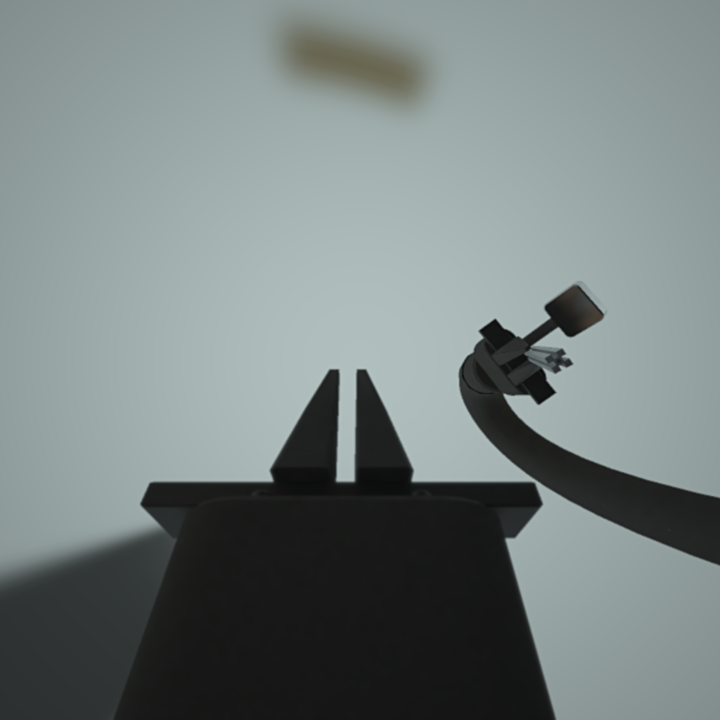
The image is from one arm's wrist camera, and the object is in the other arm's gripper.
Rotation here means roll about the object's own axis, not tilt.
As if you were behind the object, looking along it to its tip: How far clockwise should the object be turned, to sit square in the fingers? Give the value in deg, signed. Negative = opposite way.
5.2

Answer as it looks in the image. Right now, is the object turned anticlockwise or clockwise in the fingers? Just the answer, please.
clockwise

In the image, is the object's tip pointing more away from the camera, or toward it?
toward
